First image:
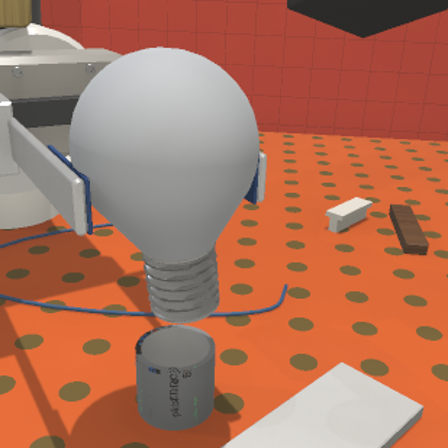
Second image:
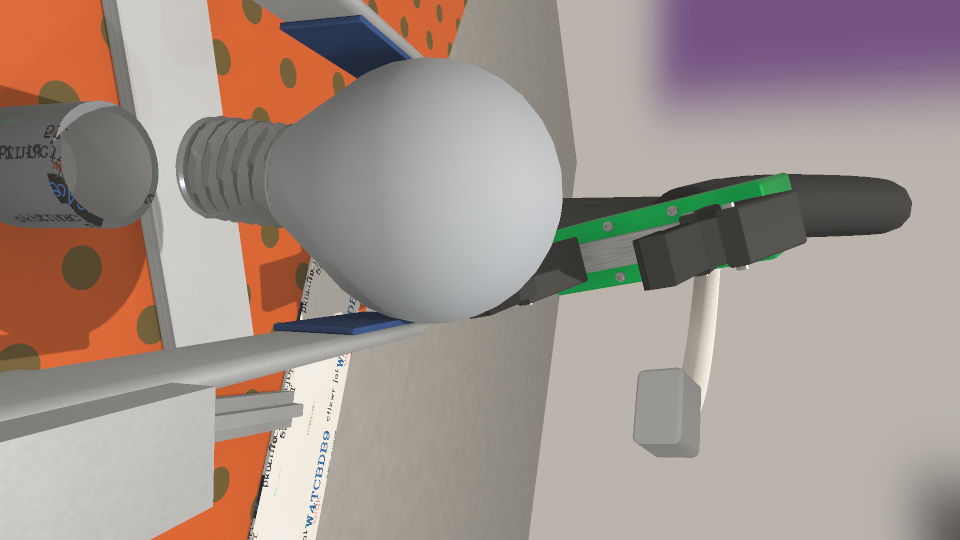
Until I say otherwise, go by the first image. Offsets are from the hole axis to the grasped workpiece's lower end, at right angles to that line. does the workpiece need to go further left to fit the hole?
yes

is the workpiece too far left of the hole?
no

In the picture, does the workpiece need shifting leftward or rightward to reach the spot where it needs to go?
It needs shifting leftward.

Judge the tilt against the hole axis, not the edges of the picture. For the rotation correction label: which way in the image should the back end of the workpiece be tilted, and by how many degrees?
Right, 6°

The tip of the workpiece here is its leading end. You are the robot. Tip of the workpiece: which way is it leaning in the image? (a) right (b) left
a

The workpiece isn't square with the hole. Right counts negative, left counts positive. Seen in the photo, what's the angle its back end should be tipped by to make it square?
-6°

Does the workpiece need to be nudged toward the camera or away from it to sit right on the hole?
Away from it

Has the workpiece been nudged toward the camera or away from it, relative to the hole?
Toward it

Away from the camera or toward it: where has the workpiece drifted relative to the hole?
Toward it

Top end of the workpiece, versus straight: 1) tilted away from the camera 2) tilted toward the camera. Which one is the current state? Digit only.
2

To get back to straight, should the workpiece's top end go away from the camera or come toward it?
Away

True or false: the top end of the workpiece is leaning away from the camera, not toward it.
False
